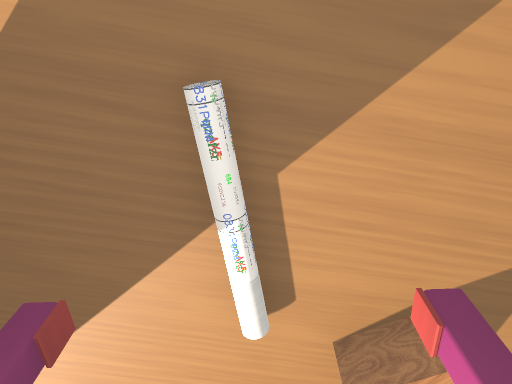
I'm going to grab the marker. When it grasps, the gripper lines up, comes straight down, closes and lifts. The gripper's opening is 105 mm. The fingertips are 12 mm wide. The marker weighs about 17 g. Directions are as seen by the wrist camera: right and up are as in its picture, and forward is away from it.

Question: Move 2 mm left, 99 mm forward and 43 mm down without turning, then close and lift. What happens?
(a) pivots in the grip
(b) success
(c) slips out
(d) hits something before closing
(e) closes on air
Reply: b

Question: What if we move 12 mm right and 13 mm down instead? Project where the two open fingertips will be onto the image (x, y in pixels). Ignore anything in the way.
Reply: (108, 356) and (450, 346)

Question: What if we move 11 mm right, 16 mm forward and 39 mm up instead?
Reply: (125, 189) and (423, 176)

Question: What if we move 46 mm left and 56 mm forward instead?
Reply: (36, 272) and (258, 264)

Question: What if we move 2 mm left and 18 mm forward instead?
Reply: (93, 296) and (385, 286)

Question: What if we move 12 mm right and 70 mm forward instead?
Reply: (166, 266) and (372, 258)

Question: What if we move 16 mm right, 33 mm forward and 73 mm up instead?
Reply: (154, 106) and (415, 93)
